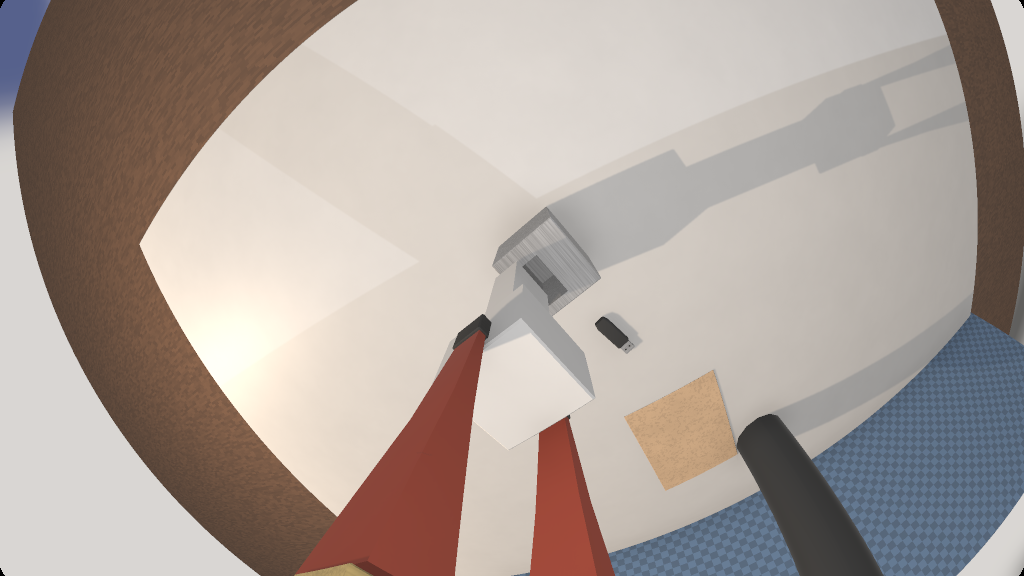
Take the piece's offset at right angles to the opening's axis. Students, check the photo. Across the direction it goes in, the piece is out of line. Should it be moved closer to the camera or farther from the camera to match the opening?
Closer

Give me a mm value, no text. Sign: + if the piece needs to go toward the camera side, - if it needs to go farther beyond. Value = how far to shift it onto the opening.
2.4

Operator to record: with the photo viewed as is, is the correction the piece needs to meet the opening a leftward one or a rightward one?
Rightward

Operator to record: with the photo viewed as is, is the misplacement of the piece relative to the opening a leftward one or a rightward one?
Leftward

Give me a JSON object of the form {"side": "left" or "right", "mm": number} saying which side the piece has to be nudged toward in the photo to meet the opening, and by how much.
{"side": "right", "mm": 15.1}
